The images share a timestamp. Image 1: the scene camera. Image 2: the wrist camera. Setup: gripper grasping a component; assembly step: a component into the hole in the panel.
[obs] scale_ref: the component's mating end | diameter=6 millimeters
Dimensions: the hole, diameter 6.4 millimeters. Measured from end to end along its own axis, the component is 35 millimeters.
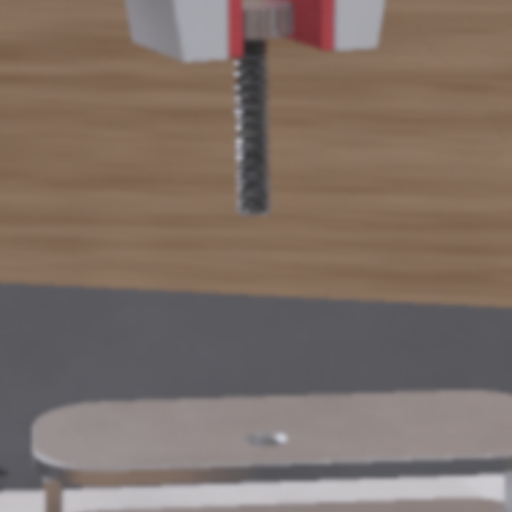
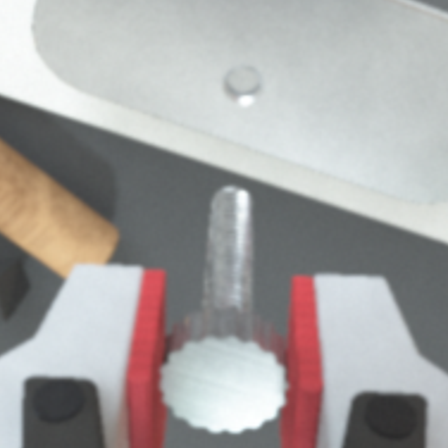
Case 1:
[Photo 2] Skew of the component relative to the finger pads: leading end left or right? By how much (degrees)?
0°

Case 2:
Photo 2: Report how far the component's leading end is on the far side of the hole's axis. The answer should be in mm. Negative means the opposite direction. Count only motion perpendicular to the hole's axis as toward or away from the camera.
-1.5

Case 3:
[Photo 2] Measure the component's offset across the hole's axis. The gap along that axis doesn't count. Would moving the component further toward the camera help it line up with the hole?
No
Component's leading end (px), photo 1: [254, 212]
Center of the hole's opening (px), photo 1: [264, 439]
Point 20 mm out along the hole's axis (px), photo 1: [264, 330]
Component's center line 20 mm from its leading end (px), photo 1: [252, 96]
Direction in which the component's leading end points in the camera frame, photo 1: [0.02, 0.95, 0.32]
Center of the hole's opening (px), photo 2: [243, 84]
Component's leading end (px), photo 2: [232, 203]
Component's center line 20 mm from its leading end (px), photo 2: [228, 293]
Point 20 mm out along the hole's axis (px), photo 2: [241, 139]
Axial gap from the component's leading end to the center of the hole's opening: 40.7 mm
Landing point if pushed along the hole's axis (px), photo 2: [237, 77]
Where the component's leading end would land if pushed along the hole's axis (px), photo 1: [255, 437]

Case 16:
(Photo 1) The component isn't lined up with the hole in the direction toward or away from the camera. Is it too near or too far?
Too far

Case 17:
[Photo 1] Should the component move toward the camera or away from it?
toward
